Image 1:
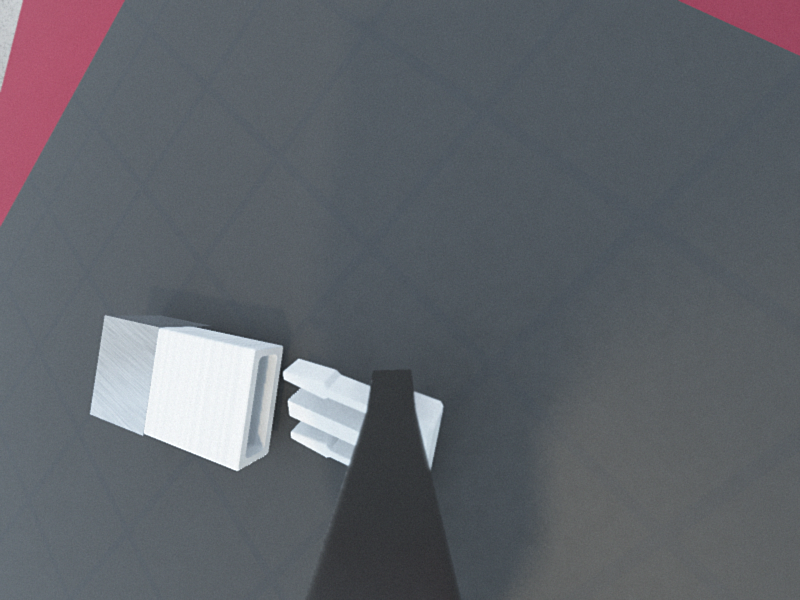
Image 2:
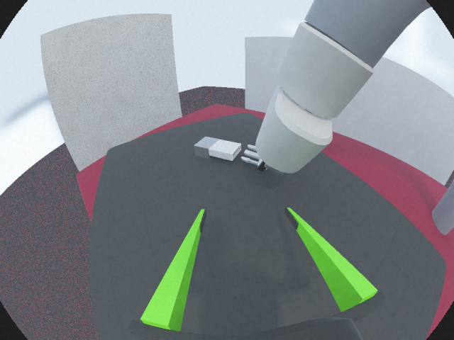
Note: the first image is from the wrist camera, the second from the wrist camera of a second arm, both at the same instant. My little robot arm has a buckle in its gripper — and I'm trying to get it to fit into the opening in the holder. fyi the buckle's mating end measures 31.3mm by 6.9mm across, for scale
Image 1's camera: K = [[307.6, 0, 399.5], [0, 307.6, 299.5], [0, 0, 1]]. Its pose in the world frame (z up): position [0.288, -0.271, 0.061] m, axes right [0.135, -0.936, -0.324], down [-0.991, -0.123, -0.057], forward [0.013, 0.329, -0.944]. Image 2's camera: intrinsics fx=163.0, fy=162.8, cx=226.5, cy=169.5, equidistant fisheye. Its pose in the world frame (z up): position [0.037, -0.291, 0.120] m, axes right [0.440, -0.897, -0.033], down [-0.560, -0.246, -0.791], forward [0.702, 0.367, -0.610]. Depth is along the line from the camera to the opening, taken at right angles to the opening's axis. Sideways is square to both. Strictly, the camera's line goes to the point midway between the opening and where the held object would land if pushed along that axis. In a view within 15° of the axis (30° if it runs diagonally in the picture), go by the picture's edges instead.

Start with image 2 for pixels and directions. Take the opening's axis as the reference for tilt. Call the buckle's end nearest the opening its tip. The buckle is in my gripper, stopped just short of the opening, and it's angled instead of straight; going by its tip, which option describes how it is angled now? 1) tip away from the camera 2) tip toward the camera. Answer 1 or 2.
1
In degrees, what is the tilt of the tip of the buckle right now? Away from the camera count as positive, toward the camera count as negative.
+6°
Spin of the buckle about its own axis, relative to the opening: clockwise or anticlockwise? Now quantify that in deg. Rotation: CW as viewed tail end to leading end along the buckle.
Anticlockwise, 28 degrees
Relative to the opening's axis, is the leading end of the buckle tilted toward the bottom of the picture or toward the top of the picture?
Up
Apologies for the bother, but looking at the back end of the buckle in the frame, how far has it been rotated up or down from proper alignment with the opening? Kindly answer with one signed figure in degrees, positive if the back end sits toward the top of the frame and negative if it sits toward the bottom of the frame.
-5°
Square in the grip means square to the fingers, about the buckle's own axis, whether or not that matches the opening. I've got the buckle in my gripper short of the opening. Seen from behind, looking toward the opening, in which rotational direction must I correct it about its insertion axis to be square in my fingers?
Clockwise
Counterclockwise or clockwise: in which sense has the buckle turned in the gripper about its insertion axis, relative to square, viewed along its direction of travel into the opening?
Counterclockwise
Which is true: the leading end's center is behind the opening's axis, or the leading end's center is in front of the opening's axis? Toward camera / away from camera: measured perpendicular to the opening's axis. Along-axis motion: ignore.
Behind
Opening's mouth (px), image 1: [261, 404]
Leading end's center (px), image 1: [295, 399]
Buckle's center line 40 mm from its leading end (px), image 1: [414, 452]
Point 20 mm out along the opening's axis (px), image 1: [313, 420]
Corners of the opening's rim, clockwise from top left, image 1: [259, 356], [277, 354], [264, 449], [244, 459]
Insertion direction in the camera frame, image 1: [-0.94, -0.12, 0.33]
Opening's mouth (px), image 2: [237, 152]
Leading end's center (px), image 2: [245, 152]
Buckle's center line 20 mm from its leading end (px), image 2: [256, 155]
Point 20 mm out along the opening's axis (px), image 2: [248, 154]
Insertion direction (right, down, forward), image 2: [-0.90, -0.25, 0.37]
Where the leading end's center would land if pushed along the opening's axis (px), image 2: [238, 150]
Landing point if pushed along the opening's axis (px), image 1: [263, 391]
